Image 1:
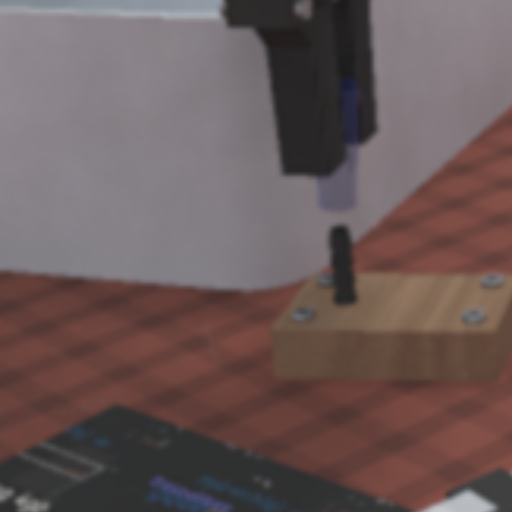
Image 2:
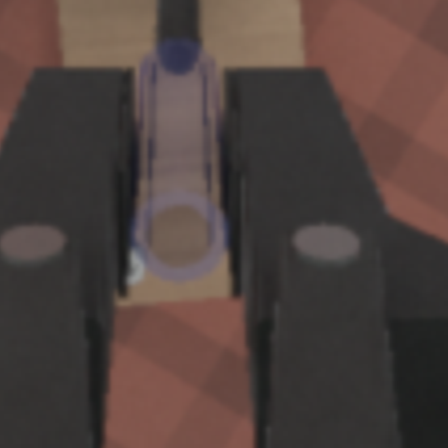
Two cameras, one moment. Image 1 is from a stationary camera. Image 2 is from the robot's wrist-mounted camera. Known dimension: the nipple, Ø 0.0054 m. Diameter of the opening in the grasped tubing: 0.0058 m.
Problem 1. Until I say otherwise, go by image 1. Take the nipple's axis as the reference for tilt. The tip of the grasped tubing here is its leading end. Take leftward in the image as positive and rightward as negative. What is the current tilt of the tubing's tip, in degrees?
6°
